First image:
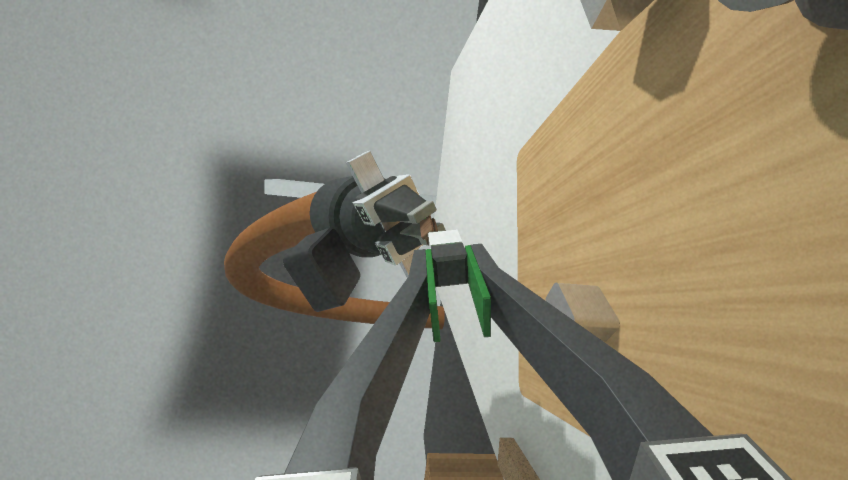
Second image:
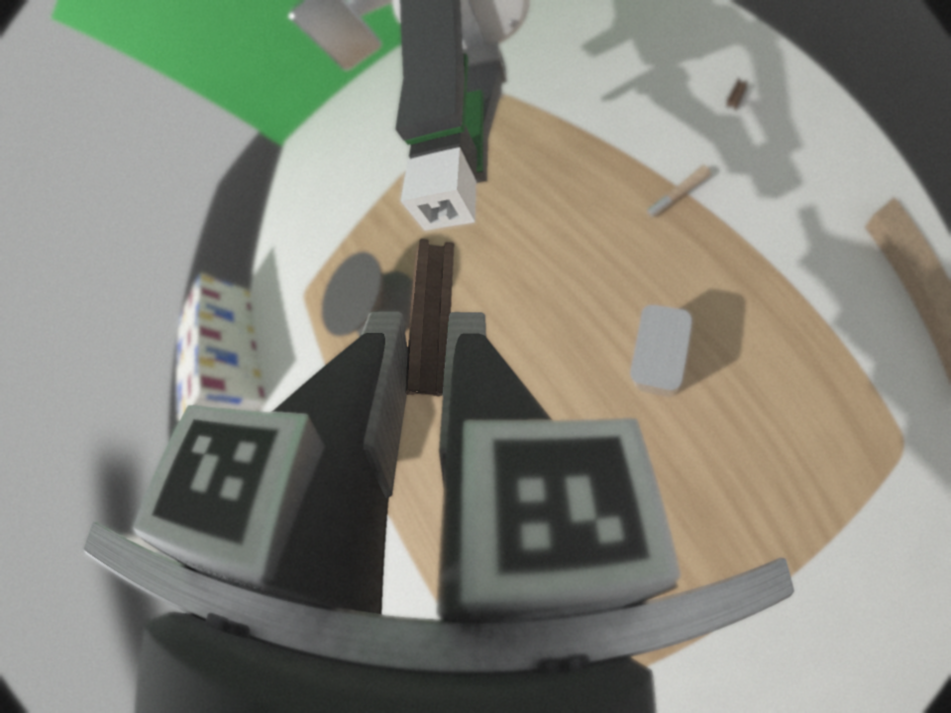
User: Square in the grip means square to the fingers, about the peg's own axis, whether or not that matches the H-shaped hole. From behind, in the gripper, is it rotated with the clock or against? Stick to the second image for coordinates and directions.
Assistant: with

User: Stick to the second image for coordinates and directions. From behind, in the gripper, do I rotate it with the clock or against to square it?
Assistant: against

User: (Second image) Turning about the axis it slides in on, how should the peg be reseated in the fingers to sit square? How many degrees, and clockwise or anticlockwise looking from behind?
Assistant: 14 degrees anticlockwise

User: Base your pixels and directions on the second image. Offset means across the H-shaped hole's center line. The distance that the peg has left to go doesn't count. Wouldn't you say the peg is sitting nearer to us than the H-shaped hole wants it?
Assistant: Yes

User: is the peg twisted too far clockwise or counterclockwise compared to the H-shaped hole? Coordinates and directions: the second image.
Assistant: clockwise

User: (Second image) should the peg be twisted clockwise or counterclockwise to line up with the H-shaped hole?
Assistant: counterclockwise
